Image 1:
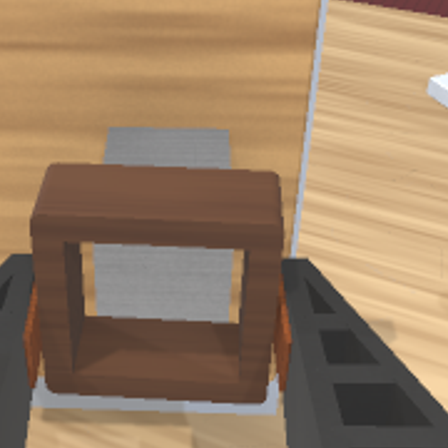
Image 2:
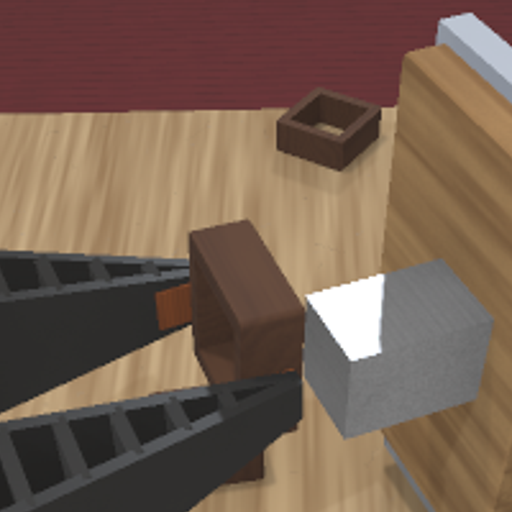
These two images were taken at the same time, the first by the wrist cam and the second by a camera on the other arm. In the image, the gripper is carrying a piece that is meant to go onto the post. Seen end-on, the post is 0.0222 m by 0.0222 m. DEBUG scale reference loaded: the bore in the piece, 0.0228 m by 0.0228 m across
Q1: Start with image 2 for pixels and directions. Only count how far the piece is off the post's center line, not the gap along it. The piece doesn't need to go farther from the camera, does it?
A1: Yes, it does.
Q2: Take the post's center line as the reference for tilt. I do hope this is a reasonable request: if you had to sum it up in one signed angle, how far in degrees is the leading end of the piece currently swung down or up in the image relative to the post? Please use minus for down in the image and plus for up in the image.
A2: -2°
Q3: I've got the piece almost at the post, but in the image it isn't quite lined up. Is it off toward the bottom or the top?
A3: top
